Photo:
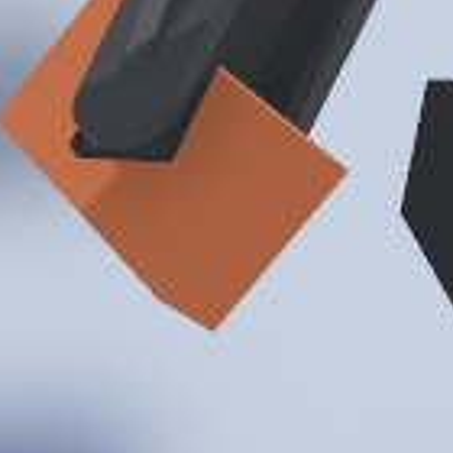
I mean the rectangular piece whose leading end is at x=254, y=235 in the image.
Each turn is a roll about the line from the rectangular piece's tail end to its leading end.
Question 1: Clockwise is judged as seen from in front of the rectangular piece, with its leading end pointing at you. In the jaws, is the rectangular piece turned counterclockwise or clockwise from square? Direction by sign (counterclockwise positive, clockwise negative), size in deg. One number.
+16
